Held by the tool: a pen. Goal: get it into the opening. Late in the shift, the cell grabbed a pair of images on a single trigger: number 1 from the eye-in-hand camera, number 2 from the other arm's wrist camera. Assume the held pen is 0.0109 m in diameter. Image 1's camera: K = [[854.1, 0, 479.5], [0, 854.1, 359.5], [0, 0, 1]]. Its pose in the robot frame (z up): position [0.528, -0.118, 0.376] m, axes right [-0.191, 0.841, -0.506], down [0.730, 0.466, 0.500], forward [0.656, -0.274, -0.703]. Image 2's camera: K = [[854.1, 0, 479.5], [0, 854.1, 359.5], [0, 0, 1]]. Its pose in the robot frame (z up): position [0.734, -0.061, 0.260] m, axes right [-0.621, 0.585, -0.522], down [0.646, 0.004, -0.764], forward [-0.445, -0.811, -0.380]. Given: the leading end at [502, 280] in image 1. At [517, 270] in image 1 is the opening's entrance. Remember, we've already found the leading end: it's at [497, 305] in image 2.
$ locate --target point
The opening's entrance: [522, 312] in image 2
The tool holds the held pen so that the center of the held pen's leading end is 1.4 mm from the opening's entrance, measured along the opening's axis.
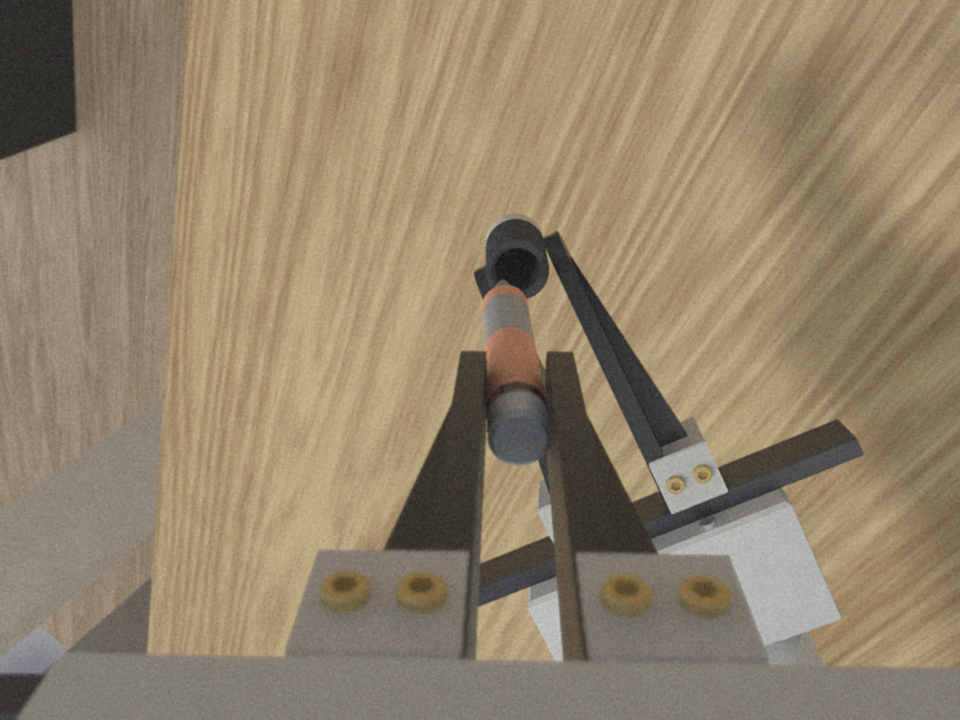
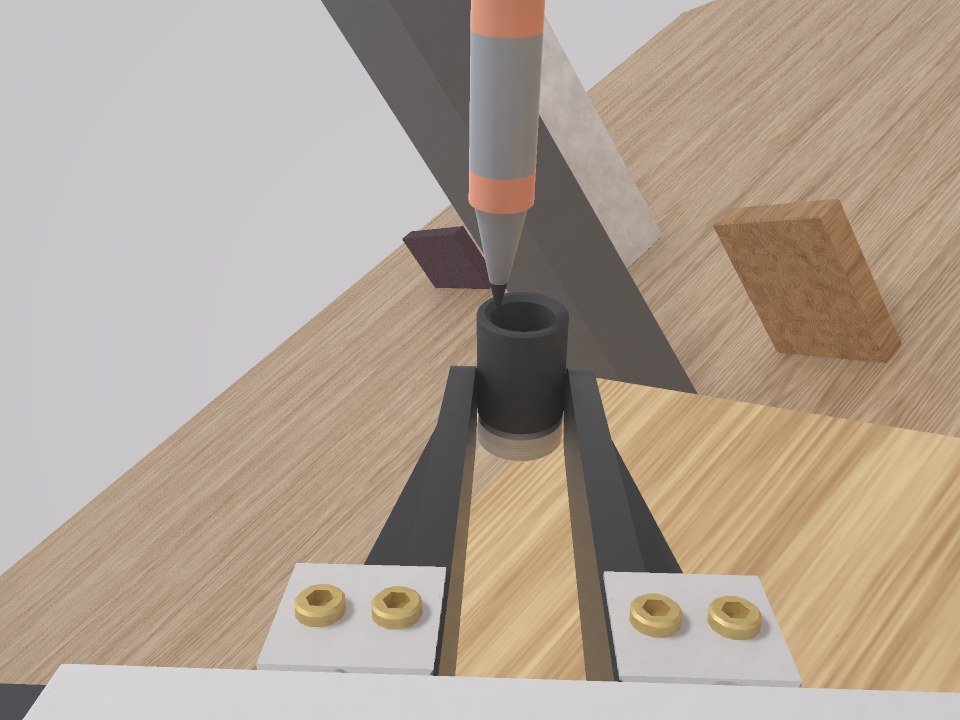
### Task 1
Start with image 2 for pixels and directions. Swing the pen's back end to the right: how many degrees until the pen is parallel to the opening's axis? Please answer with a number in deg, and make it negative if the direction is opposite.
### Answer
-1.2
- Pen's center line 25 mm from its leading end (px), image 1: [505, 314]
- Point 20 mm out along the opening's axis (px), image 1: [519, 296]
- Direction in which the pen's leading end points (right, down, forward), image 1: [-0.01, -0.40, 0.92]
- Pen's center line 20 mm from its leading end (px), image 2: [501, 201]
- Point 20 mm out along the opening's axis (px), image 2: [525, 208]
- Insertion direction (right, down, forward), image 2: [0.00, 0.85, 0.53]
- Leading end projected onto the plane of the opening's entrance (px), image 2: [497, 312]
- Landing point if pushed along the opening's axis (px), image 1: [502, 278]
